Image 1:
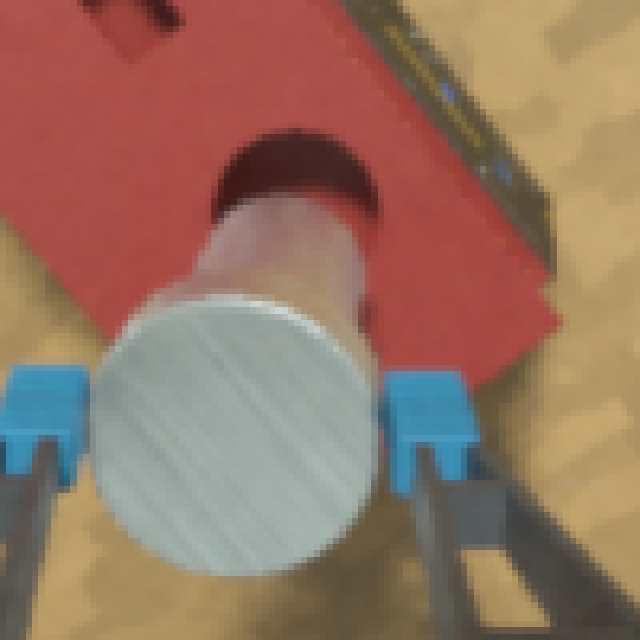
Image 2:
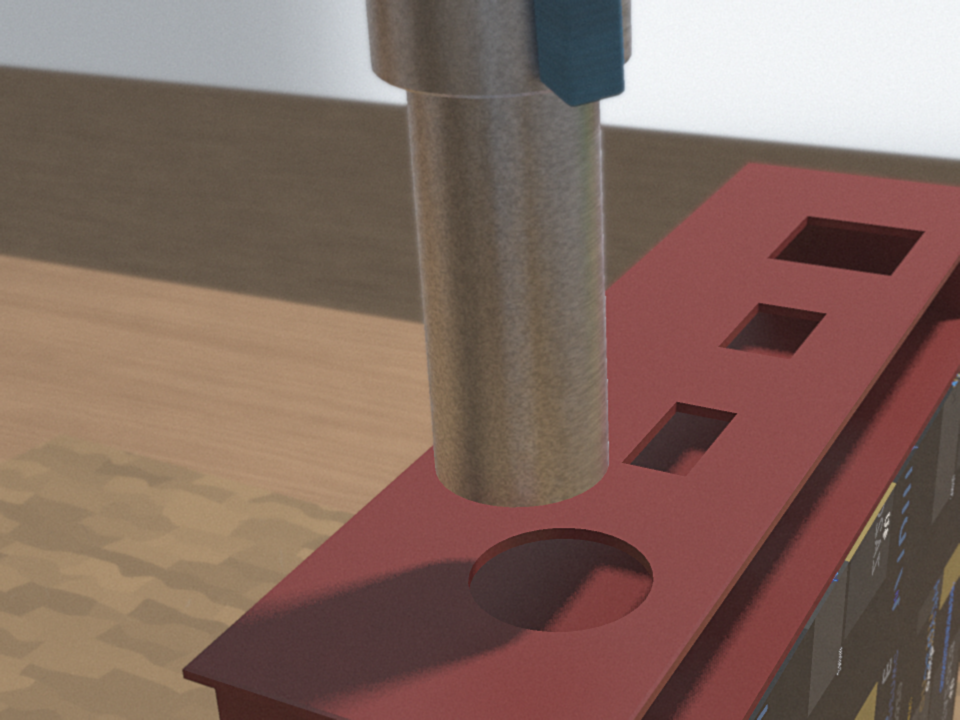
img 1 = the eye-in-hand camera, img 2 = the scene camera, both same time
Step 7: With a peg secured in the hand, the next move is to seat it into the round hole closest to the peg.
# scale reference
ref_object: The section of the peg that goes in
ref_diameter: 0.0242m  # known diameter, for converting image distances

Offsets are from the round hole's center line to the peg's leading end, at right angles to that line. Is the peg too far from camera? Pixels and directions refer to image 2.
No

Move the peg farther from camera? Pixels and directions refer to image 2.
Yes

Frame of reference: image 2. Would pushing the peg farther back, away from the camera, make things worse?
No

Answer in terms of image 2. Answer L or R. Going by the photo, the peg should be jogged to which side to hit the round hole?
R
